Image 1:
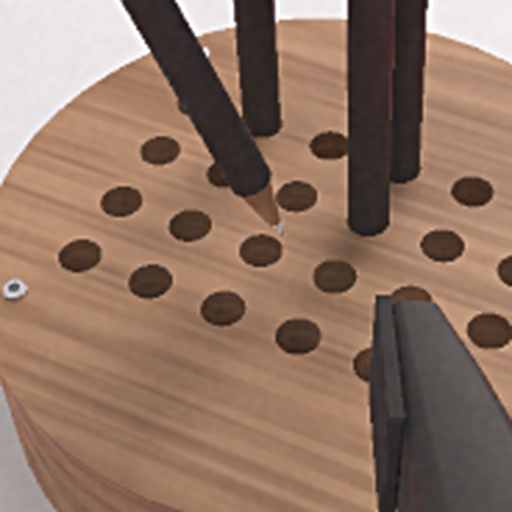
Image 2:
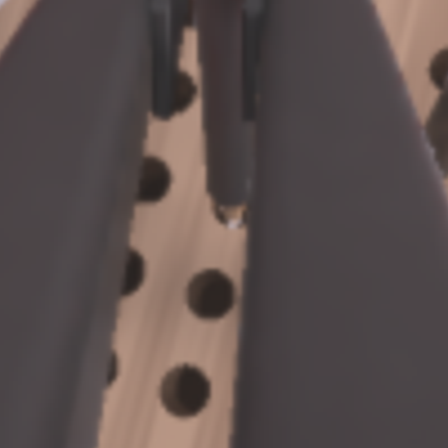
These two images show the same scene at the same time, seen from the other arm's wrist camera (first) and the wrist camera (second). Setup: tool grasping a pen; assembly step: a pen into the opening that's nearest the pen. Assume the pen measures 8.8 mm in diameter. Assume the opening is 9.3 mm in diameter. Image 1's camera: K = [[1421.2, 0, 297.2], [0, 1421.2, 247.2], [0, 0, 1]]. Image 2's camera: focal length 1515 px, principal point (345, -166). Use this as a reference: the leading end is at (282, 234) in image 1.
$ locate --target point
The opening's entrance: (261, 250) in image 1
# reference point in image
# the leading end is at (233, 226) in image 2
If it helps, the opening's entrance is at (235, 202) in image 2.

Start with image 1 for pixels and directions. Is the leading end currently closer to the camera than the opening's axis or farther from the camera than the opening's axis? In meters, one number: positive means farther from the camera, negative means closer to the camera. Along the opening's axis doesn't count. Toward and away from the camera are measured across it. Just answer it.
-0.0013
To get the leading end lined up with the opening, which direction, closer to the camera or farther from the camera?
farther
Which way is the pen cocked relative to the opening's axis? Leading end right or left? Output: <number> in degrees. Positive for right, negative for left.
20
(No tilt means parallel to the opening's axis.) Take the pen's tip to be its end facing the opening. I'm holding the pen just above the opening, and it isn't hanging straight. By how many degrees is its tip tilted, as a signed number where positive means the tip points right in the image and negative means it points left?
20°
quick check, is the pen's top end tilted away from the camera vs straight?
yes
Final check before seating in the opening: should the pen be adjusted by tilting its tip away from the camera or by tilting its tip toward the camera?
It should be adjusted by tilting its tip 7° away from the camera.
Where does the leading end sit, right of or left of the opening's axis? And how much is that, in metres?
0.0047 m right
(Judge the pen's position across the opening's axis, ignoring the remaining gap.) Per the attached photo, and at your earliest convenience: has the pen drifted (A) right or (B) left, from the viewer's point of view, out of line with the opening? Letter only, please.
A
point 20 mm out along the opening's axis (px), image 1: (256, 185)
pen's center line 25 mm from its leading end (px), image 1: (232, 148)
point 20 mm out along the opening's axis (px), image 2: (230, 190)
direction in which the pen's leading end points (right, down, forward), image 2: [-0.04, 0.65, 0.76]
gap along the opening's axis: 0.0060 m
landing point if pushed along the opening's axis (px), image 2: (234, 229)
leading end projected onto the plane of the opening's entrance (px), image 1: (283, 253)
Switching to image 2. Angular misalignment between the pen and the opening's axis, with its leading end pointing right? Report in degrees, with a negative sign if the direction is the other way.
-1
